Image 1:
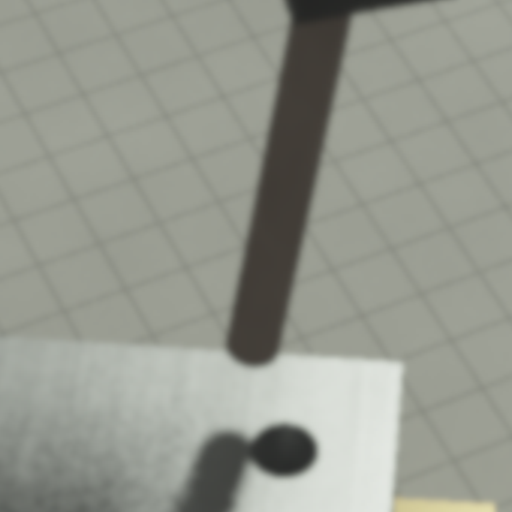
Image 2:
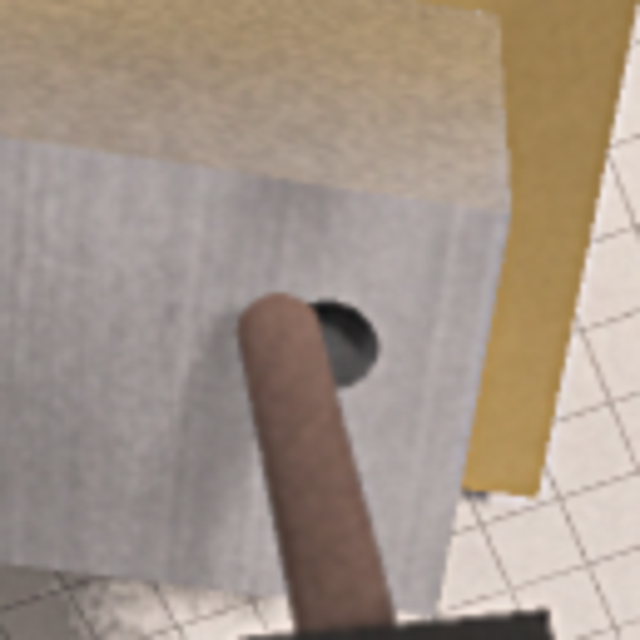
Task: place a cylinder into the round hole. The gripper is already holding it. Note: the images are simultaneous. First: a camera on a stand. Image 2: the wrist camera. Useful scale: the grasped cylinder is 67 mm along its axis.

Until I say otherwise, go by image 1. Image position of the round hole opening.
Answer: [284, 450]
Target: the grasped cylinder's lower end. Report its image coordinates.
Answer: [252, 347]
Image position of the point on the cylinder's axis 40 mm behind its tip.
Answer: [314, 50]
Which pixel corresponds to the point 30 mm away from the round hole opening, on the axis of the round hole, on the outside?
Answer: [285, 255]
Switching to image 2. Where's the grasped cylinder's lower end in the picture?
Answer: [278, 331]
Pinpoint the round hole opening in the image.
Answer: [328, 346]
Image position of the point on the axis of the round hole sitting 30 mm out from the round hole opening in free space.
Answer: [310, 576]
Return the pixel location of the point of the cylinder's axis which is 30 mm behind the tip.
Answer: [328, 549]
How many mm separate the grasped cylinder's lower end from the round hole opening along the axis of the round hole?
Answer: 9.3 mm
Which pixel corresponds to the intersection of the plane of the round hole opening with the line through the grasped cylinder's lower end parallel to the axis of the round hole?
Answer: [285, 269]
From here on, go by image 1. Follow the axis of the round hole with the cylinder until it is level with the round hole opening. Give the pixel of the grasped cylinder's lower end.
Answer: [252, 405]
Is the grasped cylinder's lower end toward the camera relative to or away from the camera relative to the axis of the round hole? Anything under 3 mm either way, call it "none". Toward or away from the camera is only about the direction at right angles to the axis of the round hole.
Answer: Away
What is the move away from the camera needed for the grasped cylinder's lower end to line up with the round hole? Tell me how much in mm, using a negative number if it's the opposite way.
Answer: -5.7
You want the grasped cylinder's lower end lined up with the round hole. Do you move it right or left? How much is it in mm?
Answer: Right, 3.2 mm
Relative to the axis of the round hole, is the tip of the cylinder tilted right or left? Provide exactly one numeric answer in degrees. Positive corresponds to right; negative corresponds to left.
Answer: -8
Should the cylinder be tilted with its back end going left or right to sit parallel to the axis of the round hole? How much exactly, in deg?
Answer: Left, 8°
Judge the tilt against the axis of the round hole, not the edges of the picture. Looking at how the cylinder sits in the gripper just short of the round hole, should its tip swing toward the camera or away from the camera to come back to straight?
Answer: Its tip should swing 4° away from the camera.
